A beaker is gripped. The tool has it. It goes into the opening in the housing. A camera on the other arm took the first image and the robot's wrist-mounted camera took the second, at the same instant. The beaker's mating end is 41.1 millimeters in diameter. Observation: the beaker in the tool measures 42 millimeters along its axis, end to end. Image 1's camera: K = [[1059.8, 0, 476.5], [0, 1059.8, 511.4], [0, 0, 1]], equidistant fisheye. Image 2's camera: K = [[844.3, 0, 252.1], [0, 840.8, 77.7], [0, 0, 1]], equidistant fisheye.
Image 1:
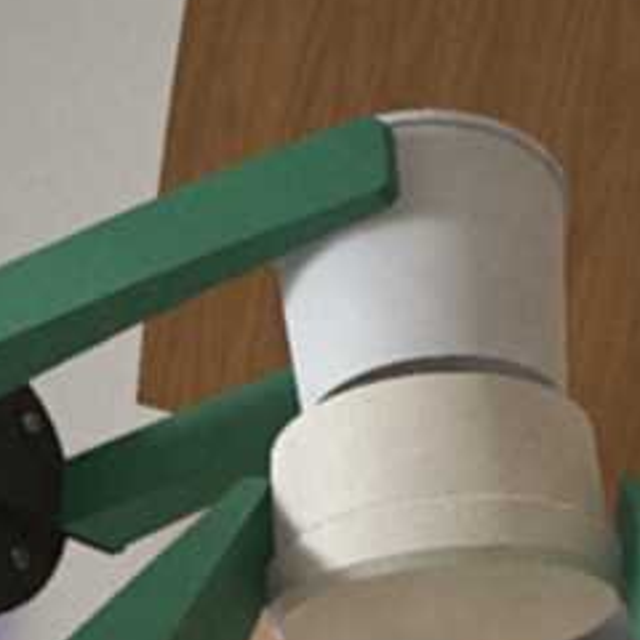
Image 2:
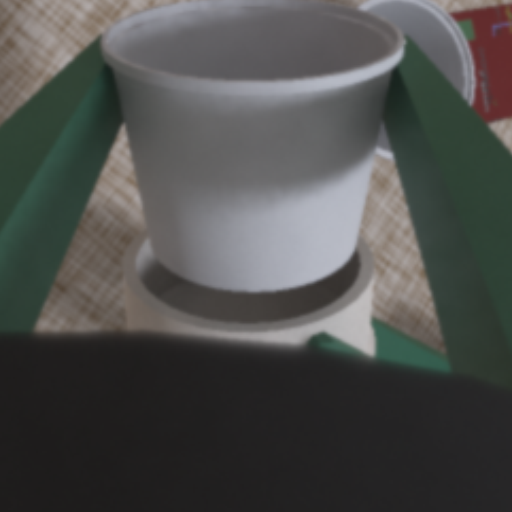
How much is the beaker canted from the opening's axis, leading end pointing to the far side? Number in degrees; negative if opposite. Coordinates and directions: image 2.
0
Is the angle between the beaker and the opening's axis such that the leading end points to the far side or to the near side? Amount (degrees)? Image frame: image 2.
0 deg
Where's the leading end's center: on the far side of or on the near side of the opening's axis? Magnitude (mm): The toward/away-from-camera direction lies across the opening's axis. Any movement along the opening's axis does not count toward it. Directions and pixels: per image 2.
Far side, 1.6 mm
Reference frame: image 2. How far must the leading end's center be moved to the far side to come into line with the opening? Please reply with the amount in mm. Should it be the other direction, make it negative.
-1.6
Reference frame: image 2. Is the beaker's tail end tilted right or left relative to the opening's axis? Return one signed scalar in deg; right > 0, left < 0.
0
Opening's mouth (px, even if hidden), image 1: x=433, y=455
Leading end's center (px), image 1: x=436, y=424
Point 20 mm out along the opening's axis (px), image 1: x=422, y=347
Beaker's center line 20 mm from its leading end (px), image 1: x=426, y=319
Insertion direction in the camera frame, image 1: [0.10, 0.91, -0.39]
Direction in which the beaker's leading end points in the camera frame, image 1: [0.10, 0.91, -0.39]
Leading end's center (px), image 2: x=253, y=234
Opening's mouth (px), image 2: x=248, y=258
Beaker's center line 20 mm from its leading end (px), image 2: x=252, y=143
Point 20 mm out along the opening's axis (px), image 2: x=248, y=168
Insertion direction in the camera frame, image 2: [0.00, 0.94, 0.33]
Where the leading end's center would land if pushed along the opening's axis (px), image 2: x=253, y=254
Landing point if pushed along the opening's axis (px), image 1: x=439, y=450
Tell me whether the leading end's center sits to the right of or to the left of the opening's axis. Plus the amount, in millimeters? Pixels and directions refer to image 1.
Right, 1.1 mm
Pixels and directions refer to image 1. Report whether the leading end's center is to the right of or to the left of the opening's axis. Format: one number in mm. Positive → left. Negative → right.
-1.1
